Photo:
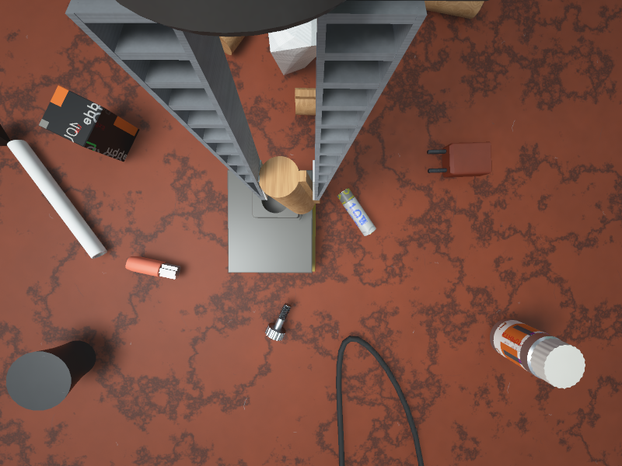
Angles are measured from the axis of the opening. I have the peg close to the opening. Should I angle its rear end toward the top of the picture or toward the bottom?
Bottom

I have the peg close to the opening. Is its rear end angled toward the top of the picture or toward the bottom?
Top

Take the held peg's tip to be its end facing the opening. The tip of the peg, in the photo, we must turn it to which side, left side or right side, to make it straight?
left

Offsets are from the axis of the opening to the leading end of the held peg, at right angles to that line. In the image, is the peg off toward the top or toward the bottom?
Bottom

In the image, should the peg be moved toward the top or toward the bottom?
Top

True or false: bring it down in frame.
False

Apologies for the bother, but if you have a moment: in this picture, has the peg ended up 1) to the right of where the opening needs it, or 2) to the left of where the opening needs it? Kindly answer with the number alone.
1

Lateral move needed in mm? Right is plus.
-21.8 mm
